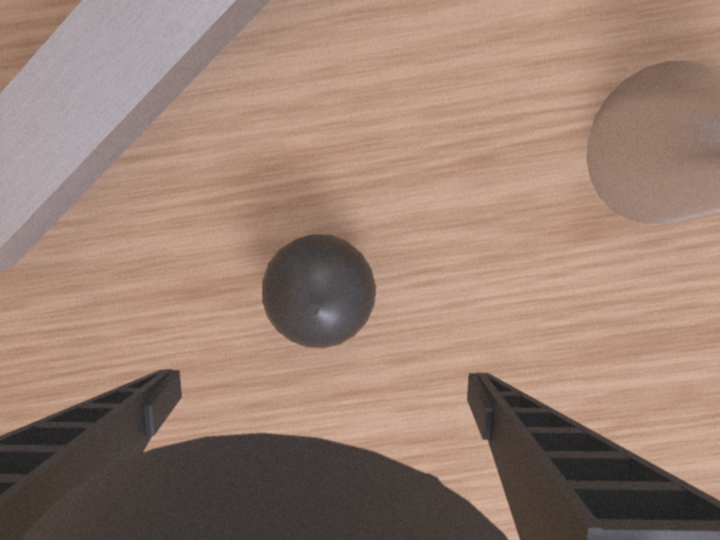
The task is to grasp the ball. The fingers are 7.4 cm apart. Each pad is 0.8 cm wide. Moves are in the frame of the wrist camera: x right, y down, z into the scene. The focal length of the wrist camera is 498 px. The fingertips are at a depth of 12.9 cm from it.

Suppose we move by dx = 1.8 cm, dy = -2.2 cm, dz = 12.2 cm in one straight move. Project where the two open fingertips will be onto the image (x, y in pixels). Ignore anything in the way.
(304, 283) and (451, 285)

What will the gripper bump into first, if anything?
The ball

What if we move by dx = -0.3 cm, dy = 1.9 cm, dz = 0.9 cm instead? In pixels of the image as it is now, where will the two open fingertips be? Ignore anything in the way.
(182, 445) and (449, 448)

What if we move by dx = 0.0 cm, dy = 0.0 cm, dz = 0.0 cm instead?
(181, 382) and (467, 385)
